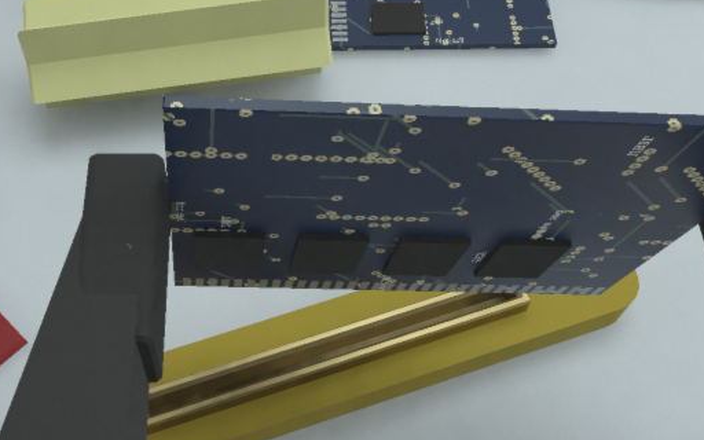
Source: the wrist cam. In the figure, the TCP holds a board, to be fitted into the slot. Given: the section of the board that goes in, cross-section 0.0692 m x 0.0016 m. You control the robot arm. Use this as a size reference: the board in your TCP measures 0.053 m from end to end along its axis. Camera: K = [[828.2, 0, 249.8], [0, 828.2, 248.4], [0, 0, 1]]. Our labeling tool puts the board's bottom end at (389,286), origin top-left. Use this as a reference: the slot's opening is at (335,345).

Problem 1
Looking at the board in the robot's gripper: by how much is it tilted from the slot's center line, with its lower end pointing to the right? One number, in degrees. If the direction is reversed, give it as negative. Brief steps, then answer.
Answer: Lower end at (389,286)
50 mm back along its center line: (491,128)
If it were straight, that would be at (439,78)
The difference has a component of 59.1 px to the right
At about 9.51 px/mm, that's 59.1 / 9.51 = 6.2 mm
Its upper end leans asin(6.2 / 50) = 7° that way, so its lower end points to the left
Final answer: -7
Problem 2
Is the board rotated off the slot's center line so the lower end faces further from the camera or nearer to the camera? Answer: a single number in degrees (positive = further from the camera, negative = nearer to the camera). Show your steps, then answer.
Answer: If it were straight, the board would be seen about 28° from end-on
It's seen about 23° from end-on
Its upper end leans 28 - 23 = 5° nearer to the camera, so its lower end points further from the camera
Final answer: 5
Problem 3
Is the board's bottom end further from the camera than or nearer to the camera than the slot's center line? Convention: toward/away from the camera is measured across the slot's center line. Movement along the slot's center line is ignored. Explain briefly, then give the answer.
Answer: Lower end at (389,286), slot at (335,345)
Gap along the axis ≈ 18.1 mm
Pushed straight in, it lands at (378,331)
Its miss has a component of 22.4 px further from the camera
Scale that way ≈ 5.1 px/mm
Offset = 22.4 / 5.1 = 4.4 mm
Final answer: Further
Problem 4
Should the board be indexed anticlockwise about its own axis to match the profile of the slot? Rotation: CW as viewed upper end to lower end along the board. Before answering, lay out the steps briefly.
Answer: Across its lower end, its midline runs from (183,281) to (590,290)
Matched to the slot, that would run from (191,345) to (571,232)
So it's rolled about 18° clockwise
Final answer: Yes
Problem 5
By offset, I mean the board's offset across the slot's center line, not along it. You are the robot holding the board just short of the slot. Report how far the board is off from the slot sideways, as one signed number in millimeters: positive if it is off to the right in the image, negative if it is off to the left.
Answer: +7.0 mm
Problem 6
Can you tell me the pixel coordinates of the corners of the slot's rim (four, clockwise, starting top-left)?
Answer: (144,399), (510,281), (518,295), (148,415)
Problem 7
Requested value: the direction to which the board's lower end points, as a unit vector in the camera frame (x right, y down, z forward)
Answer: [-0.06, 0.38, 0.92]
